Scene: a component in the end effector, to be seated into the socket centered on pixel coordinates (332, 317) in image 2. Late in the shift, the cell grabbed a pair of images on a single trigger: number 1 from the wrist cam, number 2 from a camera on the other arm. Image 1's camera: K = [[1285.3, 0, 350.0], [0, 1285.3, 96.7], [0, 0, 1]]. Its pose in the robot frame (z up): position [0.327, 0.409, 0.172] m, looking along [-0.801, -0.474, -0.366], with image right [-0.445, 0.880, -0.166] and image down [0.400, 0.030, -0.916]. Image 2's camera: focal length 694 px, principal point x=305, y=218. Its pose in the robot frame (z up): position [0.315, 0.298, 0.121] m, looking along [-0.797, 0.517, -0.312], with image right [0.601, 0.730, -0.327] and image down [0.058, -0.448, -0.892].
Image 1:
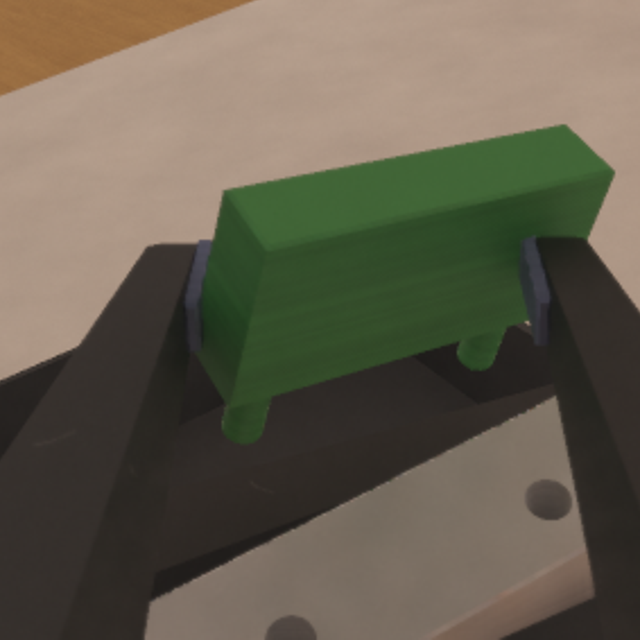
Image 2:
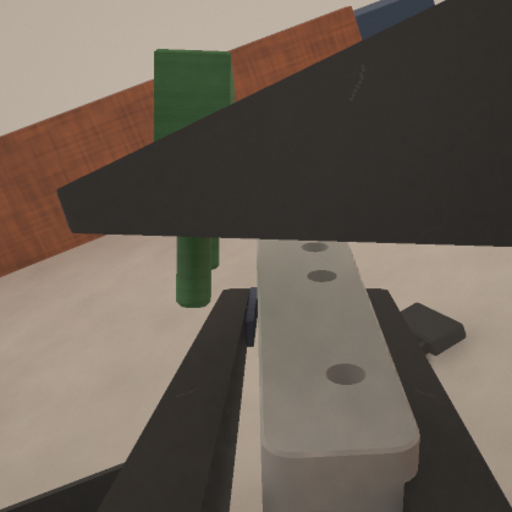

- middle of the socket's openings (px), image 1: x=425, y=566
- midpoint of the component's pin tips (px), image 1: x=364, y=393
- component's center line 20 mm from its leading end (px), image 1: x=403, y=270
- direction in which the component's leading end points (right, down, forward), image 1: [-0.21, 0.81, 0.54]
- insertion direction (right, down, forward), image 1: [0.02, 0.78, 0.63]
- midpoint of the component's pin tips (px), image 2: x=200, y=284
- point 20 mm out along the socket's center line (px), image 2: x=333, y=196
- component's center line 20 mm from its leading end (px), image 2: x=202, y=158
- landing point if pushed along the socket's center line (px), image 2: x=202, y=310
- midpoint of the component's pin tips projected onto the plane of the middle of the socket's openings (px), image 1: x=364, y=417
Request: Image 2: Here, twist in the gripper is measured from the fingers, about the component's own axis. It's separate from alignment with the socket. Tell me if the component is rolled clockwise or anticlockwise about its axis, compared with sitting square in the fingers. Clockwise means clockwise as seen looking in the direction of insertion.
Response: anticlockwise
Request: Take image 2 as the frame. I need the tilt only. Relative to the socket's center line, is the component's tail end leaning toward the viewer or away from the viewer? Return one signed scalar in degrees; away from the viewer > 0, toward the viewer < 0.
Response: 14.2
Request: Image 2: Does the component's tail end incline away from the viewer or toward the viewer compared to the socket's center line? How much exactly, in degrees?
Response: 14.2° away
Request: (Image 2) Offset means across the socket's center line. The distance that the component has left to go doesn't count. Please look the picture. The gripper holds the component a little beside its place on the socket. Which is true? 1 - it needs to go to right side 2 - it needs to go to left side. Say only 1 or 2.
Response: 1
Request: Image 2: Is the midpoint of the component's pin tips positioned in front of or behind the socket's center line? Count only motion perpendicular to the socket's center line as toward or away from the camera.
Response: behind
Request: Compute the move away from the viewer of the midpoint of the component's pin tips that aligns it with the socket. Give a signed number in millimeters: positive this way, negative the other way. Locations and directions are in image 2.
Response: -4.1
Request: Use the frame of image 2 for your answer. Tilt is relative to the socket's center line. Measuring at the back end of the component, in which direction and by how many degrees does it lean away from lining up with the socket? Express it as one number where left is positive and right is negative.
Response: -2.4°
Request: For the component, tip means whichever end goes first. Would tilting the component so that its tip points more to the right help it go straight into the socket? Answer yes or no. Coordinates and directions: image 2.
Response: yes
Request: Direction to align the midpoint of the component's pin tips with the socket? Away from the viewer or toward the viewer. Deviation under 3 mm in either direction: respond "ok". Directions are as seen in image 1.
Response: toward
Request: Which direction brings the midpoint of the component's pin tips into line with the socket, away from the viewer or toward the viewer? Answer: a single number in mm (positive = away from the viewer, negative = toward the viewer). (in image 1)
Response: -19.8
